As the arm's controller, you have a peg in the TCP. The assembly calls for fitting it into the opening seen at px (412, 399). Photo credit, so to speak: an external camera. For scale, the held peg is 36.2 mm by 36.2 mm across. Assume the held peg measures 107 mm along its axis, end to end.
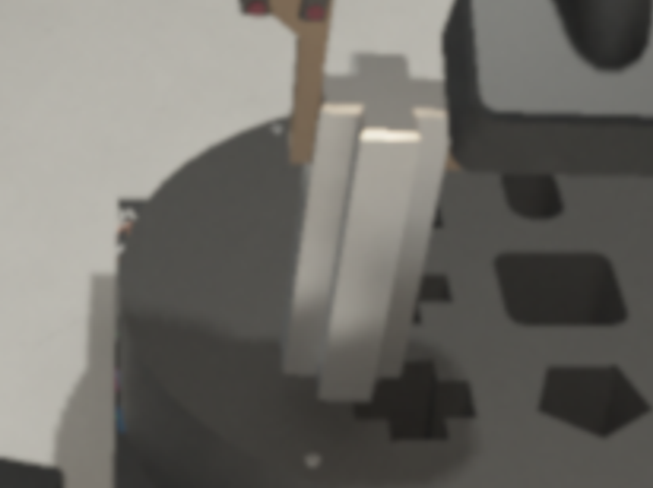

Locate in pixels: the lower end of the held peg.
(339, 359)
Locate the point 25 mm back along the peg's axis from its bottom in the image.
(349, 303)
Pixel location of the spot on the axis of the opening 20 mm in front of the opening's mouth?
(418, 350)
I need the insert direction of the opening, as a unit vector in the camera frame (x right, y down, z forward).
[-0.06, 0.79, 0.62]
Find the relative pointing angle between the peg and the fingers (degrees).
0
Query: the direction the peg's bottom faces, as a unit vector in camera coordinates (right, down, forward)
[-0.12, 0.70, 0.71]
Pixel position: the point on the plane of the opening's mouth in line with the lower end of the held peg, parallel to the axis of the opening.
(337, 384)
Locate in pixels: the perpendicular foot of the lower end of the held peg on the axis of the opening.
(415, 374)
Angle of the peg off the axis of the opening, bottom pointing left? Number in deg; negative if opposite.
4
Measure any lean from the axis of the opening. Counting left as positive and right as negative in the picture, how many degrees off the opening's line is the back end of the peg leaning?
-4°
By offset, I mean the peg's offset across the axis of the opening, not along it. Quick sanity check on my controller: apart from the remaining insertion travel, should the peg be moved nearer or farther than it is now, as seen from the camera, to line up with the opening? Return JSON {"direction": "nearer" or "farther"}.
{"direction": "nearer"}
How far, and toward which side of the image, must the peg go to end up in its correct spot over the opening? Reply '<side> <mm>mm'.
right 24.0mm
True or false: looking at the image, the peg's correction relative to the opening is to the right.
True
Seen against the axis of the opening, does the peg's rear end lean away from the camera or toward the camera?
toward
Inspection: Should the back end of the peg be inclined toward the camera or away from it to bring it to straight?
The back end should be inclined 7° away from the camera.
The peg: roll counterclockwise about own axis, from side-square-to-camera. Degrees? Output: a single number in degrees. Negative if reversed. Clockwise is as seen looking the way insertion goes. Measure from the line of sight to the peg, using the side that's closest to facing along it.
11
